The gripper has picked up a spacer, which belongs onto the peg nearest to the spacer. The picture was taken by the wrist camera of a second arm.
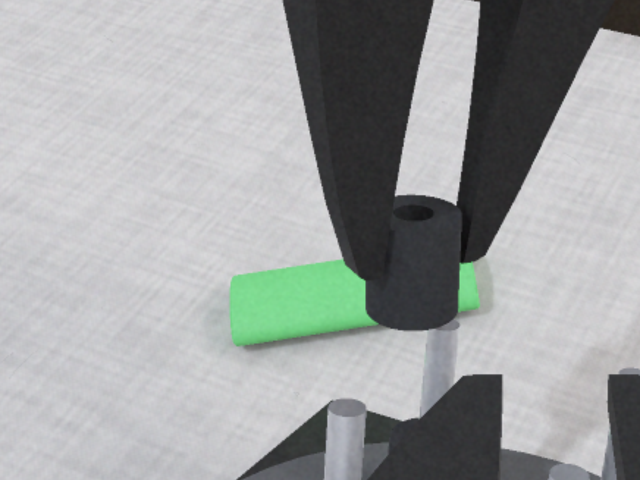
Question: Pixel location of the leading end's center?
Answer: (412, 309)

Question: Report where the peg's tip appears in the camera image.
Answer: (444, 323)

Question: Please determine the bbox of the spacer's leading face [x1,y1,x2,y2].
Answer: [365, 288, 458, 331]

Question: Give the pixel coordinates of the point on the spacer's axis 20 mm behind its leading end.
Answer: (413, 216)

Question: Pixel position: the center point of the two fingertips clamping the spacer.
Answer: (416, 266)

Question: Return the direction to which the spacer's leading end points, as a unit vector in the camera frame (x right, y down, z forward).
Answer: [-0.06, 0.89, 0.45]

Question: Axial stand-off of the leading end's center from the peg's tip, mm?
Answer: 4.1 mm

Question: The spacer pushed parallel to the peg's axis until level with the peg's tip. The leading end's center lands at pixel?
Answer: (410, 328)

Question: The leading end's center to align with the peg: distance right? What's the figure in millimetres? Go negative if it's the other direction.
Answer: +6.6

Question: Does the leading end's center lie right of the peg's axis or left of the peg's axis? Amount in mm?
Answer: Left, 6.6 mm

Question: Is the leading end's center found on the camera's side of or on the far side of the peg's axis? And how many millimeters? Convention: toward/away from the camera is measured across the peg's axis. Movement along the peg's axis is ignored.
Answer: Camera's side, 3.5 mm

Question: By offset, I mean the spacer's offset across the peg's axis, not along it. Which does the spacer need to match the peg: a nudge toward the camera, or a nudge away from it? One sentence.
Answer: It needs a nudge away from the camera.

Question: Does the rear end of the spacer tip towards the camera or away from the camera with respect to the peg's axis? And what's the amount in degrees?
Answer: Towards, 4°

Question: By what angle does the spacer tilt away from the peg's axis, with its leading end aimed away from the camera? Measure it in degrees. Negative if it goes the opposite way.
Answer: +4

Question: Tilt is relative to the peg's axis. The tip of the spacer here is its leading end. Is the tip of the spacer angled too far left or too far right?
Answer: Too far right

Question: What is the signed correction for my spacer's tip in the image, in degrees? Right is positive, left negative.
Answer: -3°
